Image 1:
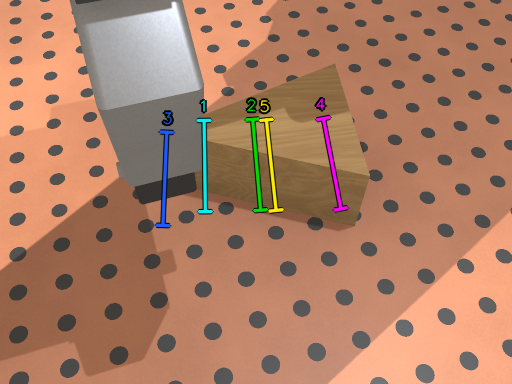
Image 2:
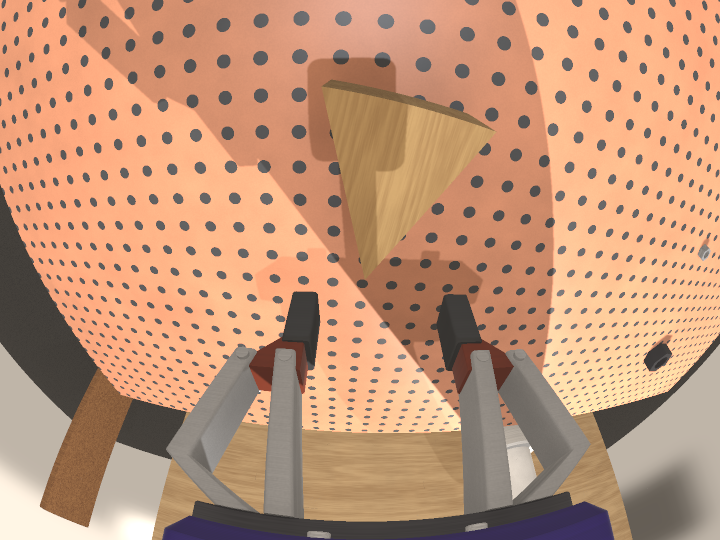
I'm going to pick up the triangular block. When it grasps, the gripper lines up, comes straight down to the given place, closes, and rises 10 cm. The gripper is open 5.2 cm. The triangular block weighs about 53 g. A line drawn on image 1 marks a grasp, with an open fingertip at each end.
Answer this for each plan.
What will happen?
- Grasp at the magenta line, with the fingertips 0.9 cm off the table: A finger hits the triangular block on the way in.
